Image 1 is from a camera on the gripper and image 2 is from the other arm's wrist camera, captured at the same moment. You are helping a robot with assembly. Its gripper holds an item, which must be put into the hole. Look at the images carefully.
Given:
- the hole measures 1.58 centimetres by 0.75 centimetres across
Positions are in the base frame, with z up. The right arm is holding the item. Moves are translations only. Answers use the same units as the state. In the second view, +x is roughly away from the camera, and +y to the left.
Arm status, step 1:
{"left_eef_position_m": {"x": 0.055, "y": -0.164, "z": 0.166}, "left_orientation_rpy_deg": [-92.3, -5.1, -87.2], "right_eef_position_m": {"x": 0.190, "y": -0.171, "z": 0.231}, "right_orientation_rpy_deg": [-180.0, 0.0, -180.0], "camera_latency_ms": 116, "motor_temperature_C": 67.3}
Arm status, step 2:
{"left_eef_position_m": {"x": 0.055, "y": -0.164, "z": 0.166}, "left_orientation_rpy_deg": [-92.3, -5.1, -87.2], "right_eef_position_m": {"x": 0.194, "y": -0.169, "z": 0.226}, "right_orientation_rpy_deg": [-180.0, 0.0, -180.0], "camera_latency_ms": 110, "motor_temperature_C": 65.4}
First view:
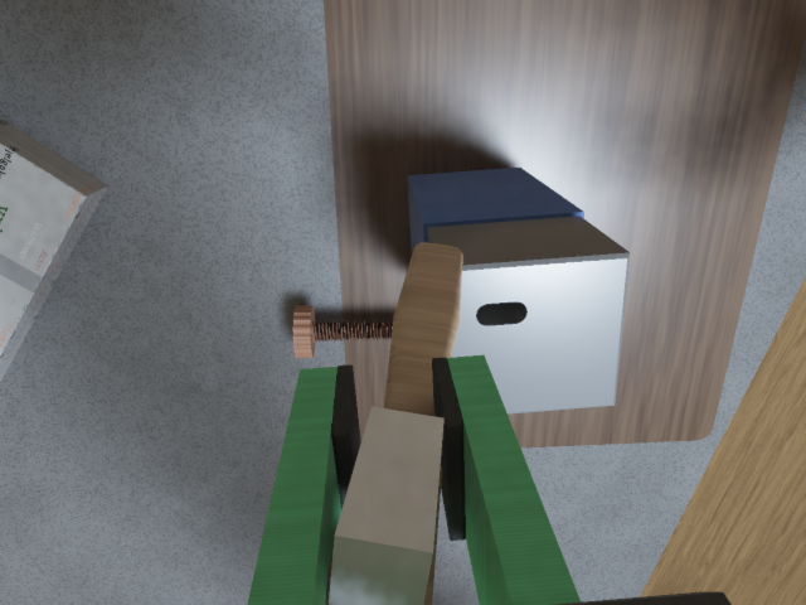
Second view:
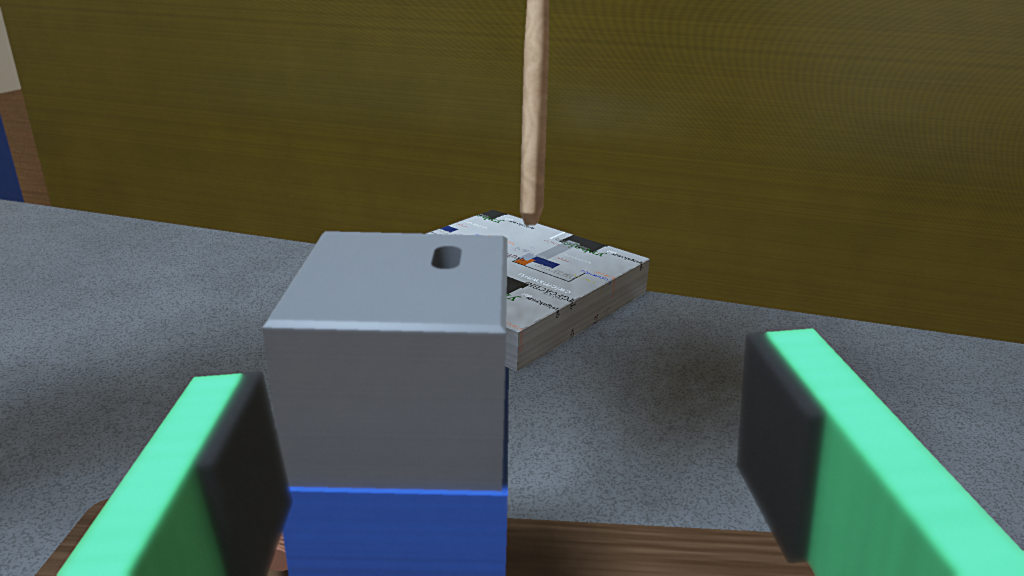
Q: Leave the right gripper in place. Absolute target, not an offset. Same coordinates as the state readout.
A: {"x": 0.194, "y": -0.169, "z": 0.226}

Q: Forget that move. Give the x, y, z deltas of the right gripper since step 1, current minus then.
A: {"x": 0.004, "y": 0.002, "z": -0.005}
